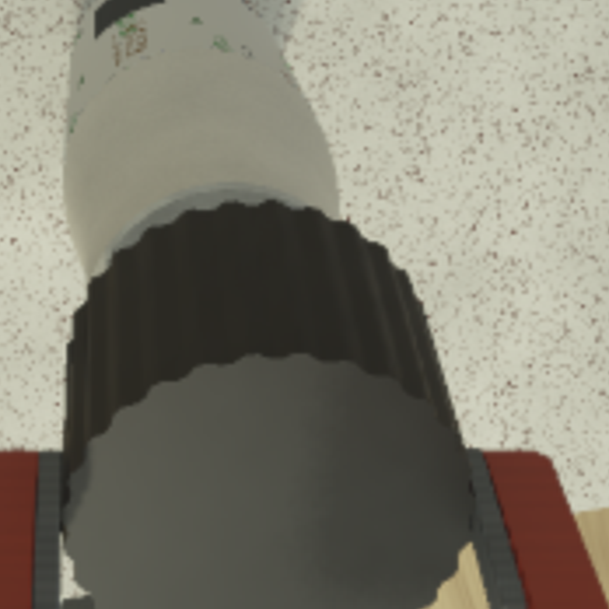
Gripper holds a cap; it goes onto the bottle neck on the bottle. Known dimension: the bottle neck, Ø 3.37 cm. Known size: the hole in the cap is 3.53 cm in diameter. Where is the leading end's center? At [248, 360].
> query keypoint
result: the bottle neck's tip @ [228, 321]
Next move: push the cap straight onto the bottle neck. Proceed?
No. Tilt the cap's back end 3° to the right and 11° nearer to the camera, pivoting on its leading end. Shift the cap 1.3 mm to the left. Then guide it straight on.
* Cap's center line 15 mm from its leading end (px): [259, 442]
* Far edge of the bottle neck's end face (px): [254, 441]
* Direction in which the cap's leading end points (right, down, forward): [0.00, -0.64, 0.77]
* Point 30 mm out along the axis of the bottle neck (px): [251, 431]
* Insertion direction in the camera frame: [-0.01, -0.48, 0.88]
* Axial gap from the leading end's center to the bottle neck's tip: 13.7 mm
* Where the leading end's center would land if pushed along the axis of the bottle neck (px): [238, 314]
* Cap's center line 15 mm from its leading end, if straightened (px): [261, 418]
